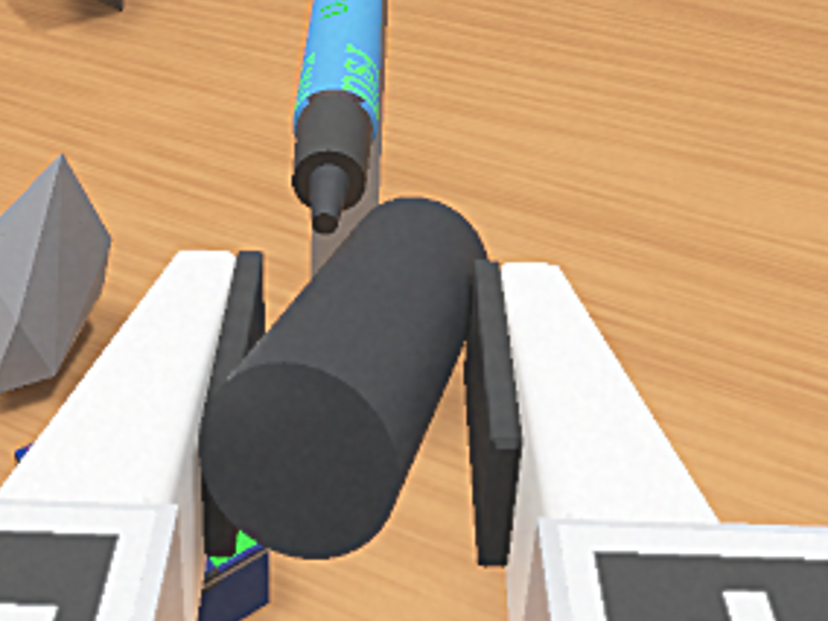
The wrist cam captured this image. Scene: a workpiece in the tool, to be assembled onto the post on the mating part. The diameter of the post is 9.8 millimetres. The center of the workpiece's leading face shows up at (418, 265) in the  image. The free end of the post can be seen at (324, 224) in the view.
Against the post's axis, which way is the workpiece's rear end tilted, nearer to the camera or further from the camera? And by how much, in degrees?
15° nearer
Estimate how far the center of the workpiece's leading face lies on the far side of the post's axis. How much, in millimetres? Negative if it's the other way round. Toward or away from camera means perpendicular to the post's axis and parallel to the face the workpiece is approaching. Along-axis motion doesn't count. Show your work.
Leading end at (418, 265), post at (324, 224)
Gap along the axis ≈ 21.2 mm
Pushed straight on, it lands at (415, 142)
Its miss has a component of 85.8 px nearer to the camera
Scale that way ≈ 7.67 px/mm
Offset = 85.8 / 7.67 = 11.2 mm
=> -11.2
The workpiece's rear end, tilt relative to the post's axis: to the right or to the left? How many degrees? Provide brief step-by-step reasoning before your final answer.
Leading end at (418, 265)
30 mm back along its center line: (310, 439)
If it were straight, that would be at (425, 551)
The difference has a component of 119.9 px to the left
At about 15.37 px/mm, that's 119.9 / 15.37 = 7.8 mm
Its rear end leans asin(7.8 / 30) = 15° that way, so its leading end points to the right
=> 15° left
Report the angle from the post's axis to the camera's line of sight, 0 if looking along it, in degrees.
36
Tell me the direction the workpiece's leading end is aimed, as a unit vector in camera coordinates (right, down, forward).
[0.25, -0.16, 0.95]
